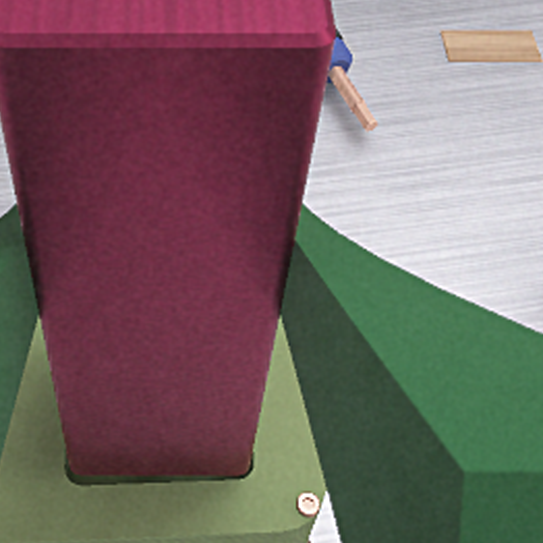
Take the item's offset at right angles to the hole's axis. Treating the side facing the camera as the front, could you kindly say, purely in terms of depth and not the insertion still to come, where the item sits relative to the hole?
In front of it

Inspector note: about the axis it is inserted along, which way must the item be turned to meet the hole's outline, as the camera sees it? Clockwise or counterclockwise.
counterclockwise

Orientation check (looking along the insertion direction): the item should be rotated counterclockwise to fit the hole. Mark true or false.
True

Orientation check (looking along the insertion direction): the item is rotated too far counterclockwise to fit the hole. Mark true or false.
False
